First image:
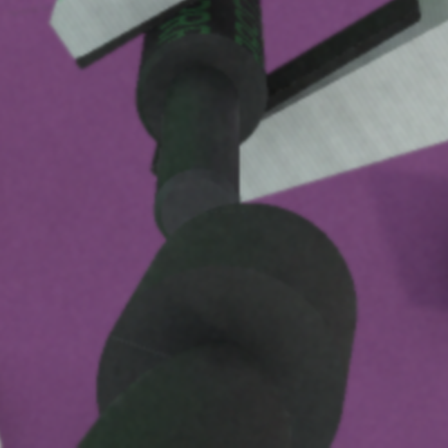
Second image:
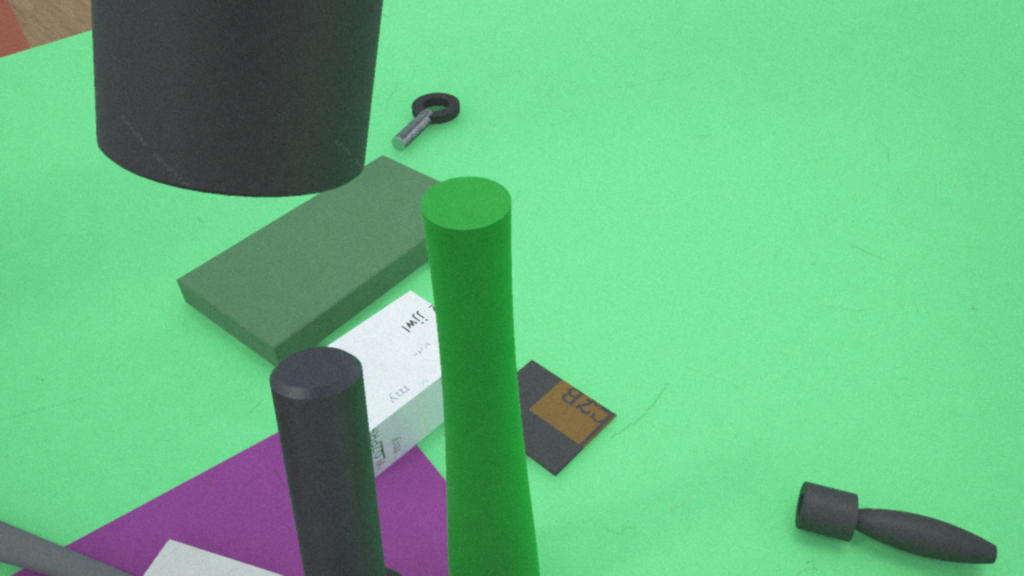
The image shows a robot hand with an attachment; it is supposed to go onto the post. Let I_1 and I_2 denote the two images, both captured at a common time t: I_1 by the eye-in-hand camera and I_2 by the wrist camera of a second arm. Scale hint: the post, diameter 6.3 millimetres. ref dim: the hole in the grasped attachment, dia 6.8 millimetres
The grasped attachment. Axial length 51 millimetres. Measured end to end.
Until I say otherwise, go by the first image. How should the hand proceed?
Tilt the attachment's tail end 7° right and 9° away from the camera, pivoting on its leading end. Move the attachment 4 mm left. Then slide it straight on.
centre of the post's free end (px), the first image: (197, 212)
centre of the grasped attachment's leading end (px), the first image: (249, 308)
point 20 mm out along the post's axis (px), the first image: (191, 345)
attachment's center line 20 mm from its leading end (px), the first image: (206, 429)
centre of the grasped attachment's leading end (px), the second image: (238, 152)
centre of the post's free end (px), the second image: (315, 366)
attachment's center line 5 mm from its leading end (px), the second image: (241, 62)
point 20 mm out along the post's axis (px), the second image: (272, 72)
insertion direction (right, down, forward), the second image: [0.01, 0.89, 0.46]
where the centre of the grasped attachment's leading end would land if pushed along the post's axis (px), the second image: (280, 393)
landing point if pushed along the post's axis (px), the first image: (246, 206)
